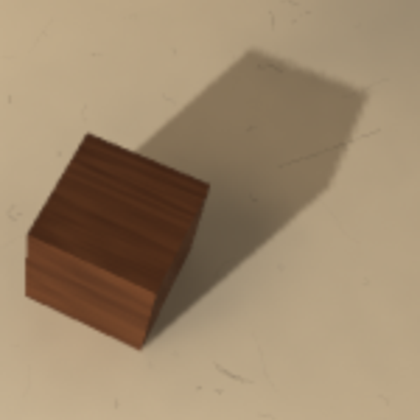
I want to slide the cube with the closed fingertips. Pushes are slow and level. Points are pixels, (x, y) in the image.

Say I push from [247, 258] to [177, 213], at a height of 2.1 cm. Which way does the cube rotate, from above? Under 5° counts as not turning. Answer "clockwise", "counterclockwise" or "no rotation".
counterclockwise
